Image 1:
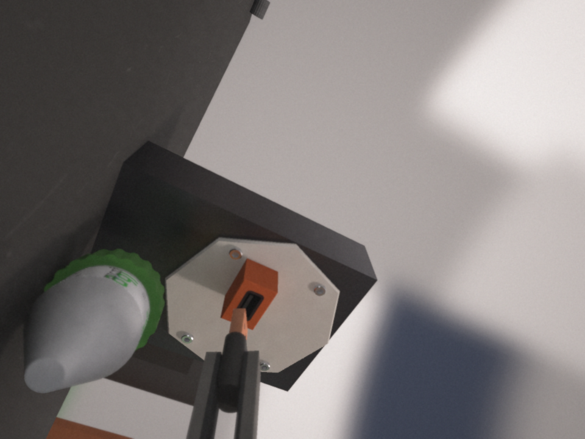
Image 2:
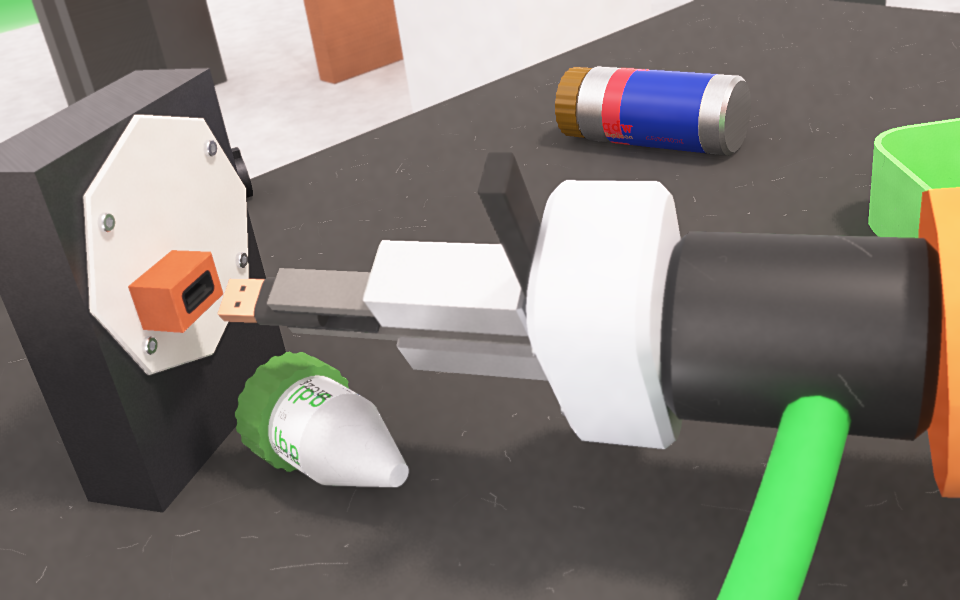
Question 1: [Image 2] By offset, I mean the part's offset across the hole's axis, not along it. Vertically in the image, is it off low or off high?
Low

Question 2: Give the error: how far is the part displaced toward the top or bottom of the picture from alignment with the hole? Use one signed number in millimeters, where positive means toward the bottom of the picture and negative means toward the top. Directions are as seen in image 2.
+1.9 mm

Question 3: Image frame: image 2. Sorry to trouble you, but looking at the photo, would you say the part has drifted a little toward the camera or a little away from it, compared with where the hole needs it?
away

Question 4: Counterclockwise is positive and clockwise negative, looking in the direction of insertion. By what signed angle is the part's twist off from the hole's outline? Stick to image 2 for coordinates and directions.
+29.4°

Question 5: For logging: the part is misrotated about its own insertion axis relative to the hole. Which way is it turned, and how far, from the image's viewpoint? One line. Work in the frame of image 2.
counterclockwise 29.4 degrees
